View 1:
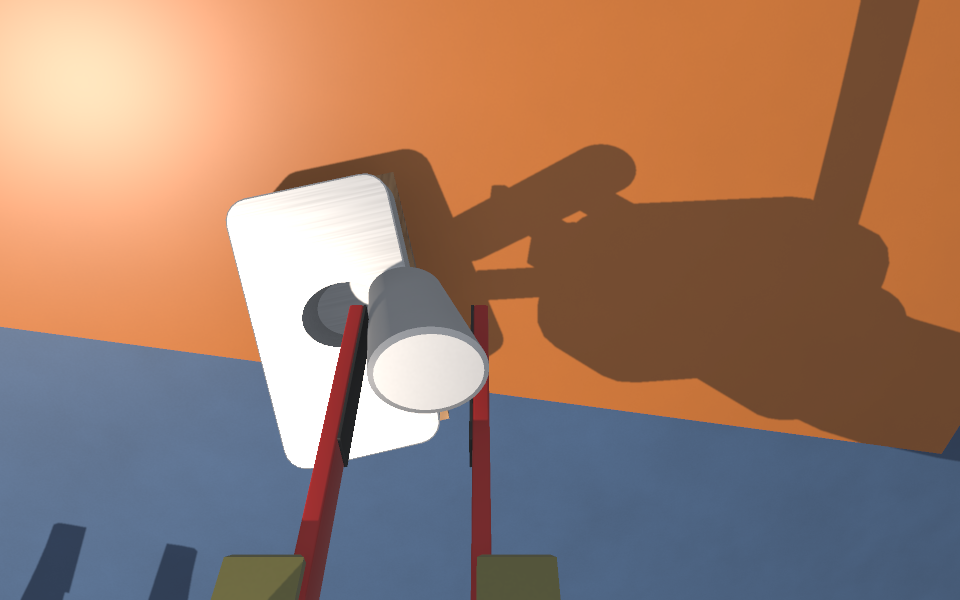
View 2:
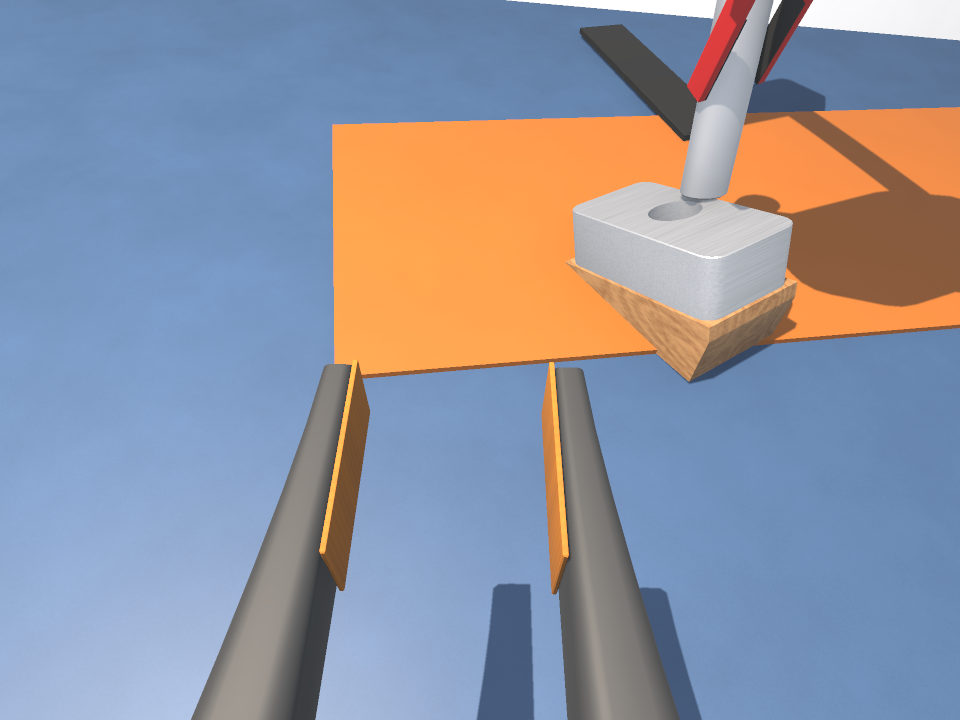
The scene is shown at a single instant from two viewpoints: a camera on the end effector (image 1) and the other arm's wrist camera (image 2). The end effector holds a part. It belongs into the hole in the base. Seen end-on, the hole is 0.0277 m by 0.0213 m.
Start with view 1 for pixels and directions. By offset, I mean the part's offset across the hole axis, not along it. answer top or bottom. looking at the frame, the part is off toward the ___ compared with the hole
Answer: top
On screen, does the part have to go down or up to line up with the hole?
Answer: Down
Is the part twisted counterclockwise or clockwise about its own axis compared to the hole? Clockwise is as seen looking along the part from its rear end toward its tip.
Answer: Clockwise
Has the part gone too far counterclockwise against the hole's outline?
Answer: No
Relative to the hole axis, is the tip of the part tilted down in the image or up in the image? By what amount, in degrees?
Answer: Up, 6°
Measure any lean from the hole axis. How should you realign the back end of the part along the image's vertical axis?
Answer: Tilt it up
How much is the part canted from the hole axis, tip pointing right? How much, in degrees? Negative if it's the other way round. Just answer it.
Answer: -6
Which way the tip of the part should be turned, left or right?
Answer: It should be turned to the right.
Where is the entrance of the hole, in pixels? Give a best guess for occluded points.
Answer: (343, 314)
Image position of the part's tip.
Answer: (405, 293)
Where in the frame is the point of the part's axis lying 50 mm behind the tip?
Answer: (416, 328)
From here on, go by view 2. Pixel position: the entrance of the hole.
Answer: (675, 210)
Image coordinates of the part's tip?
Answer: (703, 193)
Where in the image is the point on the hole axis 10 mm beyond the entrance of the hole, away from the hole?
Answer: (676, 189)
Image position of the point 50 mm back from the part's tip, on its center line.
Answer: (727, 83)
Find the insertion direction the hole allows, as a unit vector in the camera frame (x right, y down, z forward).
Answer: [0.13, 0.83, 0.54]
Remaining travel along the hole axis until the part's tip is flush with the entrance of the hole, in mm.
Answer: 1.5 mm
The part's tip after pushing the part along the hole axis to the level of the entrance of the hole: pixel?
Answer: (702, 196)
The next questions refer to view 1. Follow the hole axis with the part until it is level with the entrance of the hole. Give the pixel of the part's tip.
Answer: (406, 292)
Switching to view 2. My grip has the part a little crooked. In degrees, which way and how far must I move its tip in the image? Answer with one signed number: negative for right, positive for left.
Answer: -8°
